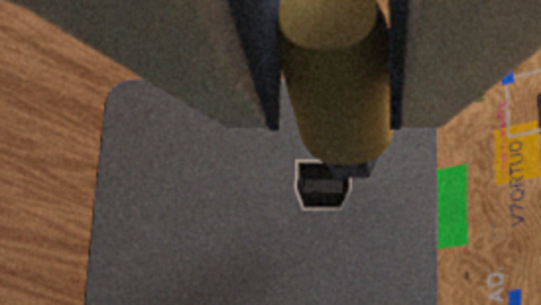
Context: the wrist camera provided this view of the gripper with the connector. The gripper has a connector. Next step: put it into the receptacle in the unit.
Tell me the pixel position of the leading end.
x=351, y=155
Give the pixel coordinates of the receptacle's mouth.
x=323, y=184
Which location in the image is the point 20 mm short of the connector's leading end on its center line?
x=343, y=106
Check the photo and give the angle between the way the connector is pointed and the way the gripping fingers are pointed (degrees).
4 deg
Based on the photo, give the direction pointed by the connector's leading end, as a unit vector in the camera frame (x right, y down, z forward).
[0.06, 0.46, 0.88]
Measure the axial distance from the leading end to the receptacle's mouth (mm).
14.5 mm
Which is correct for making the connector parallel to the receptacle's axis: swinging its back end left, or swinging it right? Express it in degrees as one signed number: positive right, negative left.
1
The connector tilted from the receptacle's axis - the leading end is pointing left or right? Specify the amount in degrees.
Right, 1 deg
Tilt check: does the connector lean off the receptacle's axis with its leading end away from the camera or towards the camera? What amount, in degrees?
Towards, 2 deg
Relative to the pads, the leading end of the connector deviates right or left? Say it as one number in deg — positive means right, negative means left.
2
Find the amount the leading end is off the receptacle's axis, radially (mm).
5.4 mm
